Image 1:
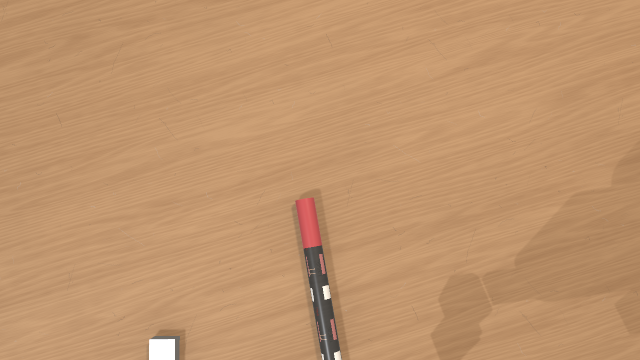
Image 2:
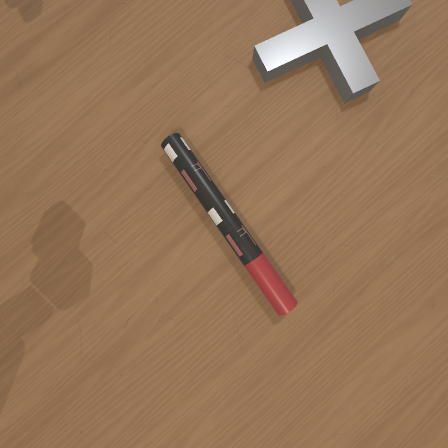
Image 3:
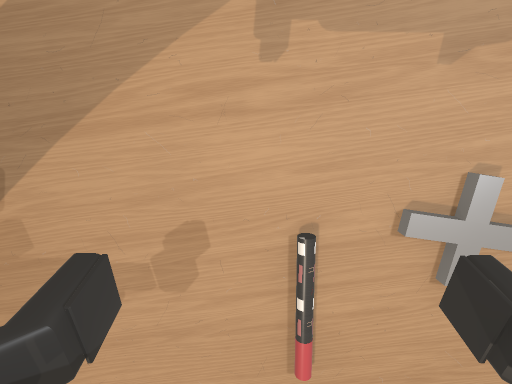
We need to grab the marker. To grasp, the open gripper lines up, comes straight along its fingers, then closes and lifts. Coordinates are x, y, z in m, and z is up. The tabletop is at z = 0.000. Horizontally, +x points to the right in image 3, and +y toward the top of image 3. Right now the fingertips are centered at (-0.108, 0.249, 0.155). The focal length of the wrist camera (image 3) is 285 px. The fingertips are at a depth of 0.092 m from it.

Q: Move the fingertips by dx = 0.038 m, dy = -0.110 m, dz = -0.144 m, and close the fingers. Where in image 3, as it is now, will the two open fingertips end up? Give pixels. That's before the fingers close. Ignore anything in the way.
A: (247, 309) and (365, 309)

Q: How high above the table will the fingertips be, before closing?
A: 0.011 m

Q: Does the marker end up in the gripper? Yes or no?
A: Yes

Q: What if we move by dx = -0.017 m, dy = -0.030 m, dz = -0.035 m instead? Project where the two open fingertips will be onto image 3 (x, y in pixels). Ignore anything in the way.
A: (121, 301) and (351, 302)

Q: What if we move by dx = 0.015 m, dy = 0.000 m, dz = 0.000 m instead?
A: (162, 280) and (493, 281)

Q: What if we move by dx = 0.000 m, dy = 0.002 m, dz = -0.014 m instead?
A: (133, 254) and (422, 255)

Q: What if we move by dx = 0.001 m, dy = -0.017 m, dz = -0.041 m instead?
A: (162, 267) and (387, 268)

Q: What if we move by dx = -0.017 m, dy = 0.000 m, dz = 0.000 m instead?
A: (63, 280) and (397, 281)

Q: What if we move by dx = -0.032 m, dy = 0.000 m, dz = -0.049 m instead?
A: (96, 229) and (316, 230)

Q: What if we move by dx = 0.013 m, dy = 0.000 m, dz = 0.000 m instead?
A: (155, 280) and (487, 281)
